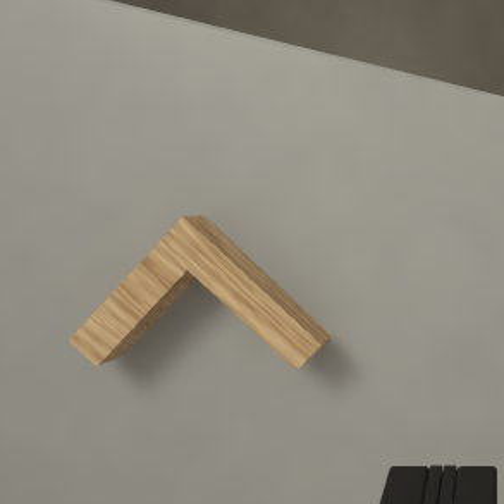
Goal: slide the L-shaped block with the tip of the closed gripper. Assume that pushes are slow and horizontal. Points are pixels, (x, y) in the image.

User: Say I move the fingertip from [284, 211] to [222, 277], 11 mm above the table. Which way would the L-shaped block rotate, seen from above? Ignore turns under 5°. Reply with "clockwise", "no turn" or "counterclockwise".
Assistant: no turn
